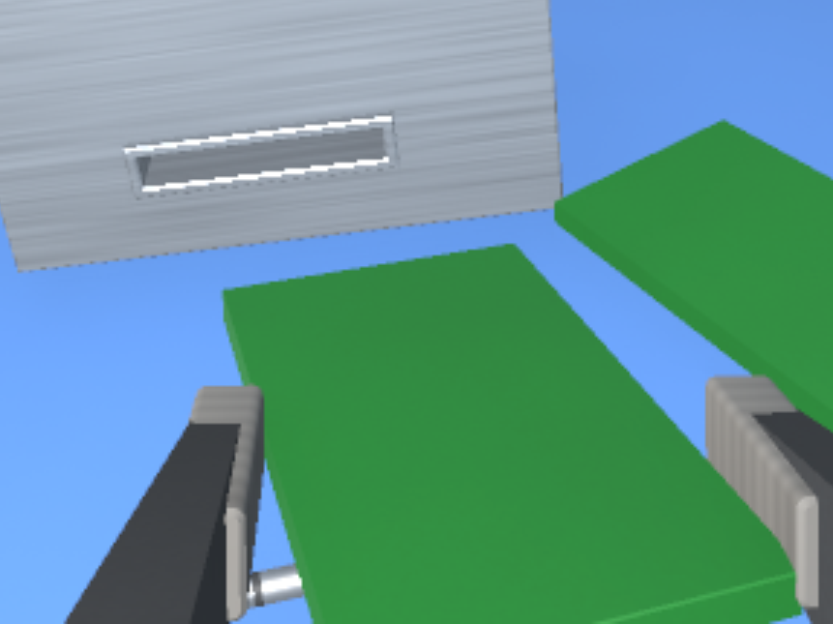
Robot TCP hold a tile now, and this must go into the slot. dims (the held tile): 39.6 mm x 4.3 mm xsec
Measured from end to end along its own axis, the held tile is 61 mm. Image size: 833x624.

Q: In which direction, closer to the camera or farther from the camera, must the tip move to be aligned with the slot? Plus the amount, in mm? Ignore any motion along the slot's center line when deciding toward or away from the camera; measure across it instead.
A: Farther, 8.3 mm
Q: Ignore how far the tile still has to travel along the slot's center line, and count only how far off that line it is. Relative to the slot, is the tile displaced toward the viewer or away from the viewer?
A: Toward the viewer
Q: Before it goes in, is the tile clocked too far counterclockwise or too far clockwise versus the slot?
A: clockwise
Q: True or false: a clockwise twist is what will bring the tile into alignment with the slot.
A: False
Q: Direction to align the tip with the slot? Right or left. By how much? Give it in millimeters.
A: Left, 16.7 mm
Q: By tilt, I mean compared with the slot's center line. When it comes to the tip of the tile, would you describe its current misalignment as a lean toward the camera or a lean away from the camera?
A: Away
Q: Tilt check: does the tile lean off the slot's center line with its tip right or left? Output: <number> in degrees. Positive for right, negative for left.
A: -14
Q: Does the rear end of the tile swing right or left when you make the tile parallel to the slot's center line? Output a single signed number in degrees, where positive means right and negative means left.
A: -14
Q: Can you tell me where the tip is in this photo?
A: [373, 280]
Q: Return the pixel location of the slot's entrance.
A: [261, 159]
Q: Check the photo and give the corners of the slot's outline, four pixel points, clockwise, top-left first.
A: [136, 159], [382, 129], [386, 159], [143, 189]
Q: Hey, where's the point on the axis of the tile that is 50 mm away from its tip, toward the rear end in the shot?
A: [530, 551]
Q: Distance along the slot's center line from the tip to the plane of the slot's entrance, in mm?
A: 40.0 mm
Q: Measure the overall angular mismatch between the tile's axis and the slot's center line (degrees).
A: 18°
